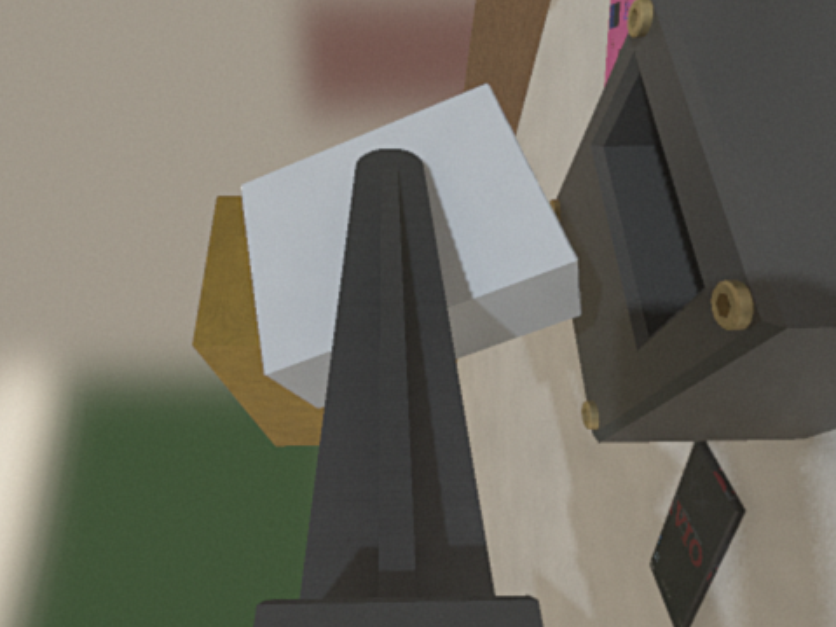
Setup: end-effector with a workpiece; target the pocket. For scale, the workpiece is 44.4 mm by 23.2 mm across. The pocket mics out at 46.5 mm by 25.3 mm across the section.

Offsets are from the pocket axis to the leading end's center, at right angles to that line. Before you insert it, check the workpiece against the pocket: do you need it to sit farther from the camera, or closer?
Closer
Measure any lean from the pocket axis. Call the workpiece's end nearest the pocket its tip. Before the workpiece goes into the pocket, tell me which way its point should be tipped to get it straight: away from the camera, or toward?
Away
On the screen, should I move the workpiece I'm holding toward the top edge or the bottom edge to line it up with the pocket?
bottom
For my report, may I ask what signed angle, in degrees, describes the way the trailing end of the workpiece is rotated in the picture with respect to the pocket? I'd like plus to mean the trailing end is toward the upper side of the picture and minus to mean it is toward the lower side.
-20°
